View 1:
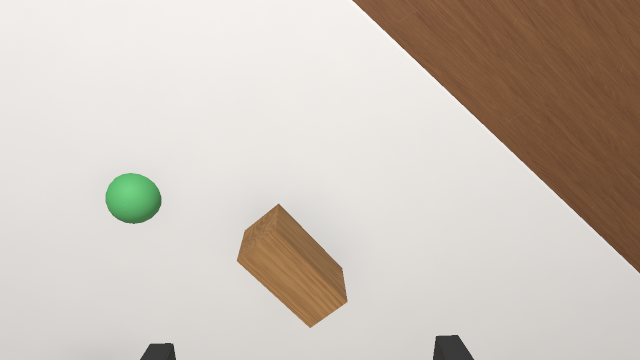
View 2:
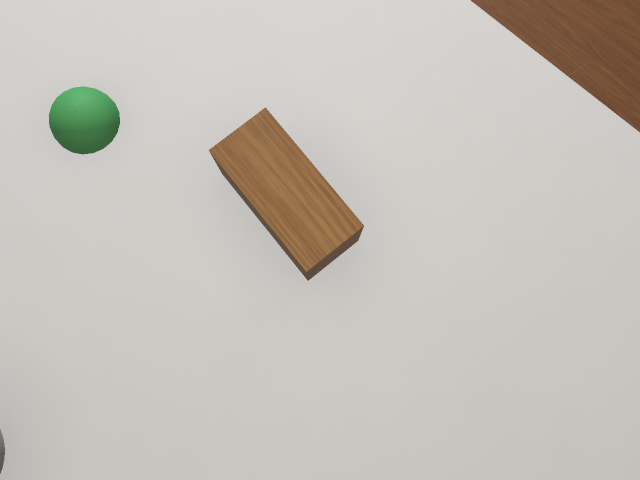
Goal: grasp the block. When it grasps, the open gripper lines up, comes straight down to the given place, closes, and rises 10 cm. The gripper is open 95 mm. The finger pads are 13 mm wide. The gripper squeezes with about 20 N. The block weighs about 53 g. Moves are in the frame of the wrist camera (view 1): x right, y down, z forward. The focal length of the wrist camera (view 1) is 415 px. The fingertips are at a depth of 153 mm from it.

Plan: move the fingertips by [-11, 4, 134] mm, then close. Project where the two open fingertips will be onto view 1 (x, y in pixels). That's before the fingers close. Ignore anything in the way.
[227, 280] and [365, 277]

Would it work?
Yes

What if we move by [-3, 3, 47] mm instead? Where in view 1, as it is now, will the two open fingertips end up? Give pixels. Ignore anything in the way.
[204, 321] and [401, 316]
